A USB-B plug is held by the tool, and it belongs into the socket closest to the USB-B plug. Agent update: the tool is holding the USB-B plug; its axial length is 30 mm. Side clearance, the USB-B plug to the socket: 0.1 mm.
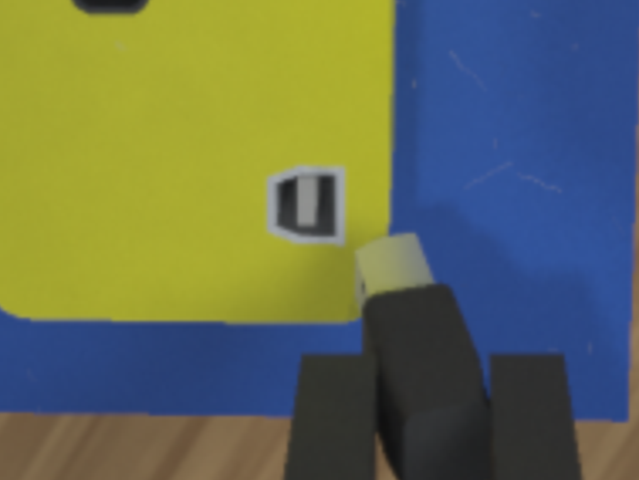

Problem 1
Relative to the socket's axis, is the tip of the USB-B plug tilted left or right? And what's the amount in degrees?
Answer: 14° left

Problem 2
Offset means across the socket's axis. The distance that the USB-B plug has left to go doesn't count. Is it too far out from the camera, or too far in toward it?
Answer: Too far out from the camera, 1 mm.

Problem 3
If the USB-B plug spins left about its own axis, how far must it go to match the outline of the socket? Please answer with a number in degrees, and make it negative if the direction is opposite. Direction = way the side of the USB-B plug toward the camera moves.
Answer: -1

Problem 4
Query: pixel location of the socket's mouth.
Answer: (306, 205)

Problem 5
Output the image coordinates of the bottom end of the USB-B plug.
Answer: (384, 267)

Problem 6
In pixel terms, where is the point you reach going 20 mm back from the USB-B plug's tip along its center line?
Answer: (423, 382)

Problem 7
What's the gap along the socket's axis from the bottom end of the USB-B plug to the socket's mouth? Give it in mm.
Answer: 10 mm

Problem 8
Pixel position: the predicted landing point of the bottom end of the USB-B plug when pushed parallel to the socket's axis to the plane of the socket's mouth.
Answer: (387, 217)
